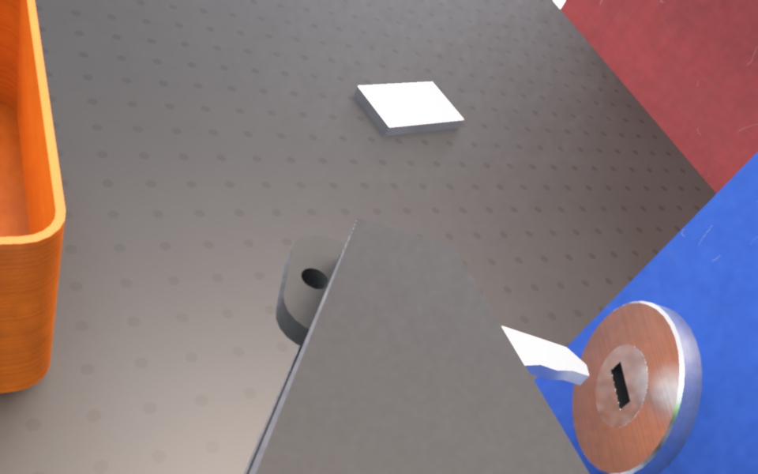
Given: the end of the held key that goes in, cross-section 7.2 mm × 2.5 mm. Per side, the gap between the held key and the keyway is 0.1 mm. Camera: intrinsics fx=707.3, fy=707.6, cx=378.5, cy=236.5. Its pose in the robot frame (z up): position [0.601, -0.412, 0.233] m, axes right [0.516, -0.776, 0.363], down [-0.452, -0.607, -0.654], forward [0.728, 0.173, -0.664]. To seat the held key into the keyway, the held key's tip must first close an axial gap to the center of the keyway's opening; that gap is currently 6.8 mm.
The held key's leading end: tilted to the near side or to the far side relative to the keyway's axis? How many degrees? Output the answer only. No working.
0°
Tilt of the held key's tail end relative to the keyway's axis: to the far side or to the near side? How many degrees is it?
0°
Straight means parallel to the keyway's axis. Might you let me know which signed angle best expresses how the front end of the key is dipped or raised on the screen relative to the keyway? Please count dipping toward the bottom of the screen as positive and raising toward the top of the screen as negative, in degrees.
+2°
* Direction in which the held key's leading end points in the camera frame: [0.92, 0.32, 0.23]
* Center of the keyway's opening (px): x=620, y=385
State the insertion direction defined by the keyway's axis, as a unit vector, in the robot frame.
[0.52, -0.86, 0.00]
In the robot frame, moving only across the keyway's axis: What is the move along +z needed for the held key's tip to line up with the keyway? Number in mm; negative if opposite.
0.0
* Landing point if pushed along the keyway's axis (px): x=620, y=385
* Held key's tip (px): x=583, y=375
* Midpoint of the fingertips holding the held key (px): x=378, y=281
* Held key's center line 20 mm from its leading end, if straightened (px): x=467, y=342
